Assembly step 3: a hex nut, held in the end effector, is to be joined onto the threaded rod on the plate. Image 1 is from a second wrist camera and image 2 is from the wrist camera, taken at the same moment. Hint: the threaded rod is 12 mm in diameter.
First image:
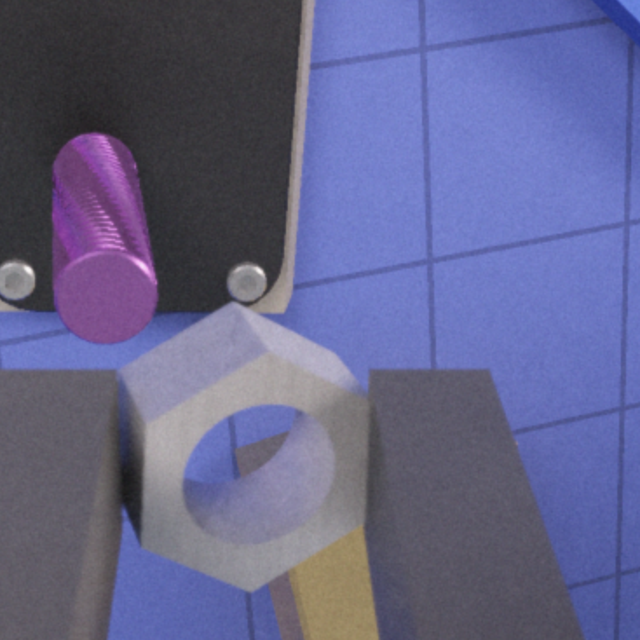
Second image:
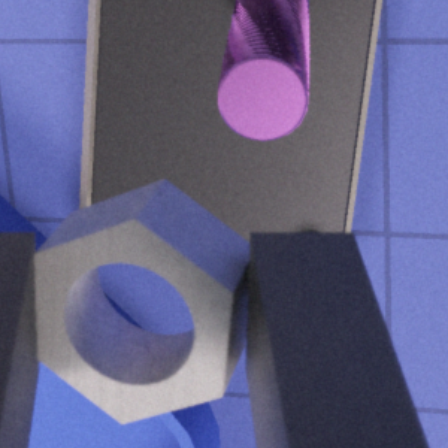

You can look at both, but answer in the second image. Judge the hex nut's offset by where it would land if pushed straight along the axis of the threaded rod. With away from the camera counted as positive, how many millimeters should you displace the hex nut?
-6 mm
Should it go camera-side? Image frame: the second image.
Yes.
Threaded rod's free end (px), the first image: x=106, y=299
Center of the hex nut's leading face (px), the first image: x=224, y=417
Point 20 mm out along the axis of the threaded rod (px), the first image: x=113, y=377
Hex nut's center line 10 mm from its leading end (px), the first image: x=259, y=474
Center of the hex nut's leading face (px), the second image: x=158, y=277
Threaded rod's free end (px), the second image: x=262, y=100
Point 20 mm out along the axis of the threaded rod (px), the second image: x=256, y=160
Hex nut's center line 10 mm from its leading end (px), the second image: x=128, y=324
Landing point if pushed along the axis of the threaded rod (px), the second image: x=192, y=134
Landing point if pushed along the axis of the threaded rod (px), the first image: x=185, y=253
